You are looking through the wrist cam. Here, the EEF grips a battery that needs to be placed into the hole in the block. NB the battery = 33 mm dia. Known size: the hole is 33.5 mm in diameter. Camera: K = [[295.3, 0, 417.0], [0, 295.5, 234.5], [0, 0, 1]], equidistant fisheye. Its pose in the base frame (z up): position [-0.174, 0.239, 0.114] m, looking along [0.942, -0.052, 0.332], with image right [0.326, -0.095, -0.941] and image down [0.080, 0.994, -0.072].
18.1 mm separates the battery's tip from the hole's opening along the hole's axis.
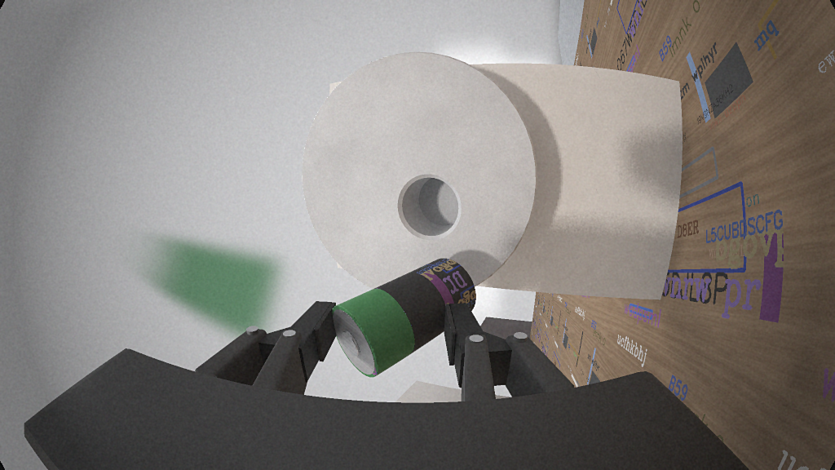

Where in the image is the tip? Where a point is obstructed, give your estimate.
[450, 287]
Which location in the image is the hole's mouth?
[428, 207]
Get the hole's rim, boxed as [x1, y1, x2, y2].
[400, 177, 457, 236]
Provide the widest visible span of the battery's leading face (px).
63 px
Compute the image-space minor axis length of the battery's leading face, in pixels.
42 px
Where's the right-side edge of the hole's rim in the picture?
[457, 209]
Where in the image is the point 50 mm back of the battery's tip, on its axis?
[373, 331]
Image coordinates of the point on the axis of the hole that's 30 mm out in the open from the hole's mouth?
[408, 217]
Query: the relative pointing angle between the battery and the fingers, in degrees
47 degrees
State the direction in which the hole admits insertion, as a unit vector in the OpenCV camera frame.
[0.34, -0.23, 0.91]
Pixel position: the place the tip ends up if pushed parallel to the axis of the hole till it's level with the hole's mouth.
[458, 275]
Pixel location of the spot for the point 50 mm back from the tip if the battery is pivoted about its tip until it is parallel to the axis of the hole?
[418, 340]
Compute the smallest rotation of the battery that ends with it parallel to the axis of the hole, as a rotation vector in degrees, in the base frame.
[-8, -25, 5]
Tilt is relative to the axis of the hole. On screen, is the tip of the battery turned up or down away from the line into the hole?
up
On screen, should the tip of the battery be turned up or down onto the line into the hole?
down
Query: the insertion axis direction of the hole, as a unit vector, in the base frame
[0.95, -0.31, 0.00]
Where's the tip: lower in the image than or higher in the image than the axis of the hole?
lower
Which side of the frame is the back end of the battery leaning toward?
Left
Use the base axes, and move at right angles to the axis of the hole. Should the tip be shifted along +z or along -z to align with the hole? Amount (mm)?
+z, 18.0 mm
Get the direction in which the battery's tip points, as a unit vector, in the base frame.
[0.82, -0.36, -0.44]
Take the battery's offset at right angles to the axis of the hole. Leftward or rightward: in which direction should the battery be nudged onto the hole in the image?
Leftward
